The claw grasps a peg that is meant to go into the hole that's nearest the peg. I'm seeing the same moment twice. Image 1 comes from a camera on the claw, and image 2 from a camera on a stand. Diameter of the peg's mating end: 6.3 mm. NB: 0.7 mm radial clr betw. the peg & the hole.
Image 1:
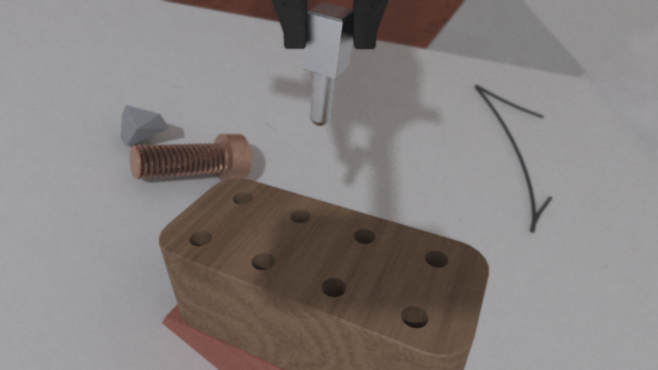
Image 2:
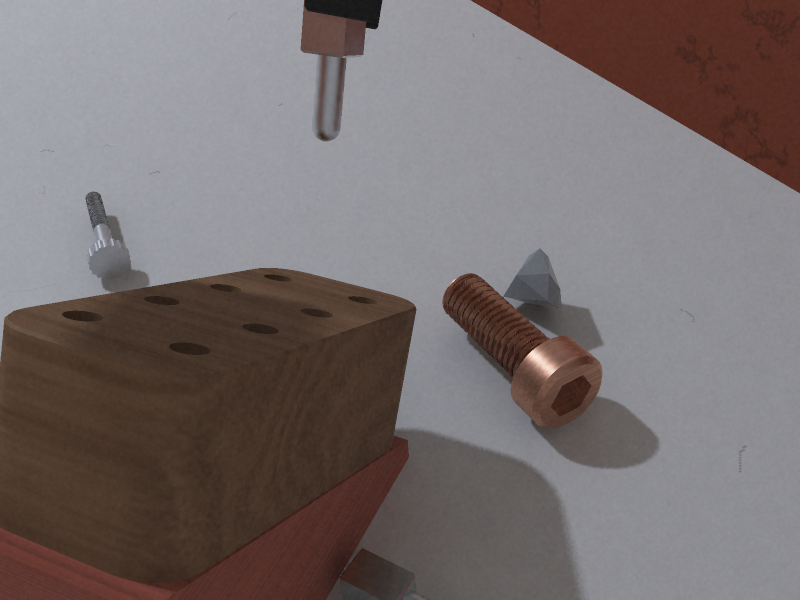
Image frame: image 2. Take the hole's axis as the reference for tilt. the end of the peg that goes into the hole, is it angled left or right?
right

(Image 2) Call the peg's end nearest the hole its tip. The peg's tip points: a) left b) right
b

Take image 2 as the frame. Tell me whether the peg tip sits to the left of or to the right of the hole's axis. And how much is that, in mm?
4 mm left

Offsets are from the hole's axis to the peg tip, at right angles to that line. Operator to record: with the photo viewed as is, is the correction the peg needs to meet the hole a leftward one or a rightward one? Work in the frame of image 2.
Rightward

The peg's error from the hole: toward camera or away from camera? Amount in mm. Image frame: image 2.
Toward camera, 7 mm.

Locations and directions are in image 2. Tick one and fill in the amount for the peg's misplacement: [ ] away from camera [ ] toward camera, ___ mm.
Toward camera, 7 mm

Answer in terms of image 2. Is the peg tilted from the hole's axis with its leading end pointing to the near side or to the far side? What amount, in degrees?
6.2° to the far side

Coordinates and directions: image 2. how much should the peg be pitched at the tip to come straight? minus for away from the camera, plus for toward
+6.2°
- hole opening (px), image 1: (300, 216)
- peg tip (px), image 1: (319, 124)
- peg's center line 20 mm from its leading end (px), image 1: (326, 62)
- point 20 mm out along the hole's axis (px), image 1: (298, 170)
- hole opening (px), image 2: (316, 312)
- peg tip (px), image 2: (325, 141)
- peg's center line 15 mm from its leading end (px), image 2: (330, 70)
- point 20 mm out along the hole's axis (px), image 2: (330, 228)
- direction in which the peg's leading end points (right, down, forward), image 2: [-0.11, 0.95, 0.31]
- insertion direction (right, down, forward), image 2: [-0.17, 0.96, 0.20]
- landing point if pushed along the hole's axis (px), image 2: (297, 317)
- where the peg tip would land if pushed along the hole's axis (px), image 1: (320, 223)
